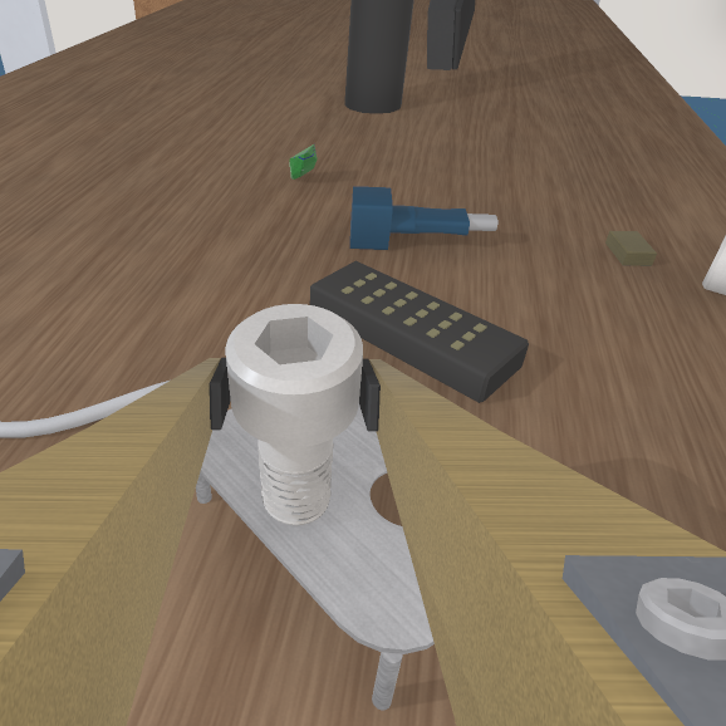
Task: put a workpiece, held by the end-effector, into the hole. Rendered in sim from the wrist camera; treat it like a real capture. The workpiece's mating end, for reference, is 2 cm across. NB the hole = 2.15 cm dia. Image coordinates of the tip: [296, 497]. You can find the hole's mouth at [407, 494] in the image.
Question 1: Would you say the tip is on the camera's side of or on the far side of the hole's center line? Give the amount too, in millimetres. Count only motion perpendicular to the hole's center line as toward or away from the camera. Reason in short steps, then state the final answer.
Tip at [296, 497], hole at [407, 494]
Gap along the axis ≈ 1.3 mm
Pushed straight in, it lands at [296, 500]
Its miss has a component of 20.2 px towards the camera
Scale that way ≈ 2.77 px/mm
Offset = 20.2 / 2.77 = 7.3 mm
Answer: 7.3 mm to the camera's side

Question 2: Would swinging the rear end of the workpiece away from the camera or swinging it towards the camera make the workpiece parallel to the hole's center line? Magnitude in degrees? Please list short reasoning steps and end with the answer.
Tip at [296, 497]
50 mm back along its center line: [294, 367]
If it were straight, that would be at [297, 361]
The difference has a component of 6.2 px towards the camera
At about 2.75 px/mm, that's 6.2 / 2.75 = 2.3 mm
Its rear end leans asin(2.3 / 50) = 3° that way, so its tip points away from the camera
Answer: 3° away
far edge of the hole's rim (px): [407, 466]
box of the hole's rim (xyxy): [370, 466, 444, 525]
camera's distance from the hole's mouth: 18.4 cm
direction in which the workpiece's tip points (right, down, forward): [0.01, 0.76, 0.65]
